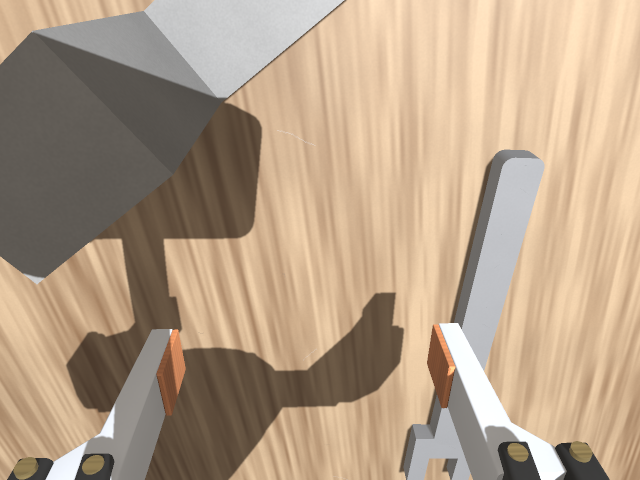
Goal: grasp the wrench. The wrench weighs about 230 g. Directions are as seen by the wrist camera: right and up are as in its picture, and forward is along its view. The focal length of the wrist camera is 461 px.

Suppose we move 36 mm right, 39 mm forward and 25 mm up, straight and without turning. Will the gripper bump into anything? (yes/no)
yes

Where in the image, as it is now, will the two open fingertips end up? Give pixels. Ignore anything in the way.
(297, 266) and (493, 263)

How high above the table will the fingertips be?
0 mm

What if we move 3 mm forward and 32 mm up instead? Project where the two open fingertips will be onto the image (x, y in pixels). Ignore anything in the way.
(184, 253) and (427, 249)

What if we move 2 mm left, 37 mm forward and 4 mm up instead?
(202, 317) and (402, 313)

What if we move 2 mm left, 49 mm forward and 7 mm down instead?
(212, 339) and (399, 335)

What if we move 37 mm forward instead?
(209, 327) and (408, 323)
